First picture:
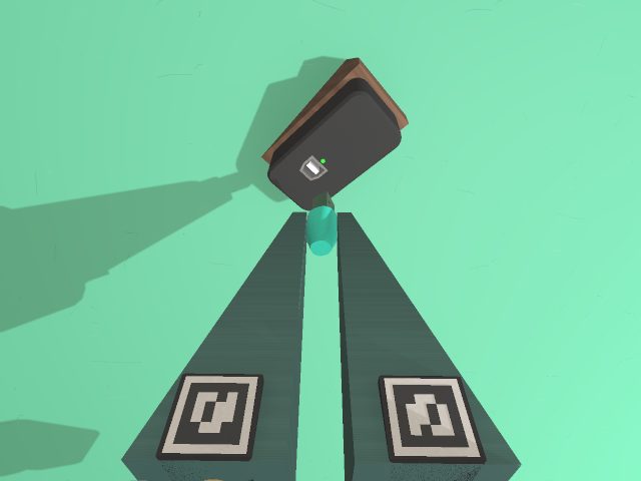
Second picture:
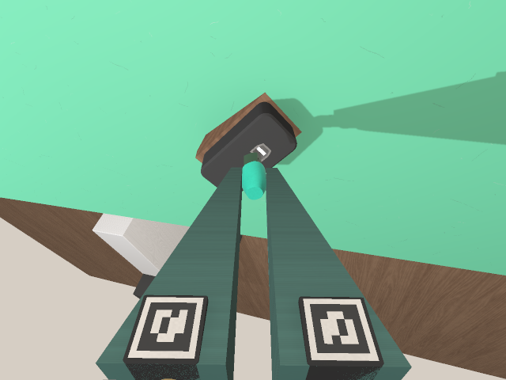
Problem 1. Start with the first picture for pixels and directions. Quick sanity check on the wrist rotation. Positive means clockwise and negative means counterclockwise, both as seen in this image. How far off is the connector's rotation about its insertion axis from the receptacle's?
18.8°
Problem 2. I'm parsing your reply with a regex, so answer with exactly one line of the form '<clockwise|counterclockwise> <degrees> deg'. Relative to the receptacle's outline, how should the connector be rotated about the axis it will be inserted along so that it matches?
counterclockwise 18.8 deg
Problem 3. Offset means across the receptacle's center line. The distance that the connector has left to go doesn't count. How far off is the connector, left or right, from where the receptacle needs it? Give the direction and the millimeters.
6.0 mm right
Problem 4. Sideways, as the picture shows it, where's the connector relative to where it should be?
Too far right
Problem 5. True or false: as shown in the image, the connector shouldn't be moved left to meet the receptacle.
False
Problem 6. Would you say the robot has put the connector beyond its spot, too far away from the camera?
Yes
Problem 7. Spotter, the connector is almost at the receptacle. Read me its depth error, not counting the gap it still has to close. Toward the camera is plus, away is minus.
-5.3 mm
